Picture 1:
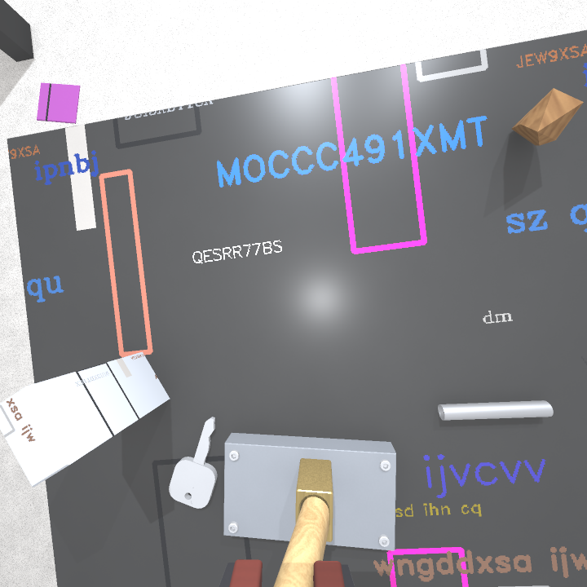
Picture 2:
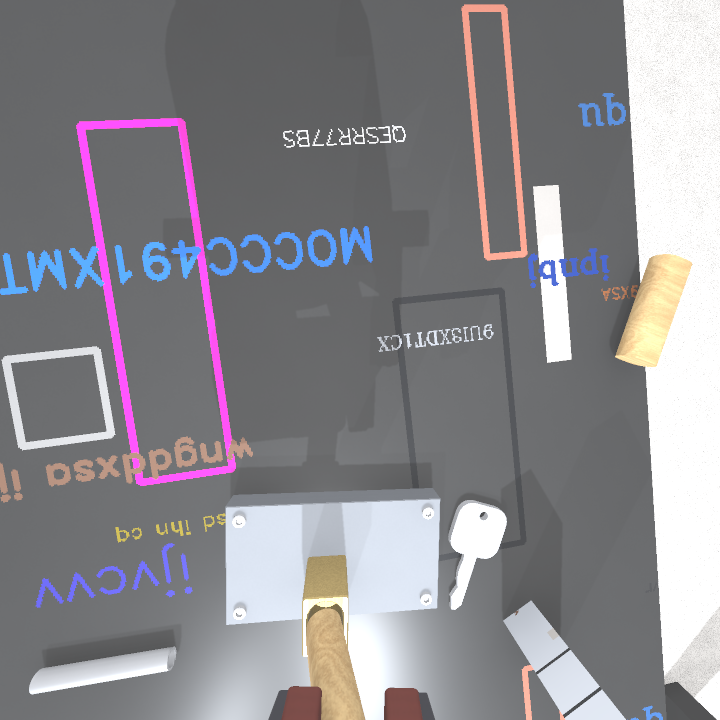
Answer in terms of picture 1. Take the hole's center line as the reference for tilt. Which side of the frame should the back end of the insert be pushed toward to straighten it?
Right
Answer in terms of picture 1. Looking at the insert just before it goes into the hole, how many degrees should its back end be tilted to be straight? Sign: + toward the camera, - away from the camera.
-2°
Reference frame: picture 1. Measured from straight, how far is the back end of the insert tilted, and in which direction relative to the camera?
2°, toward the camera
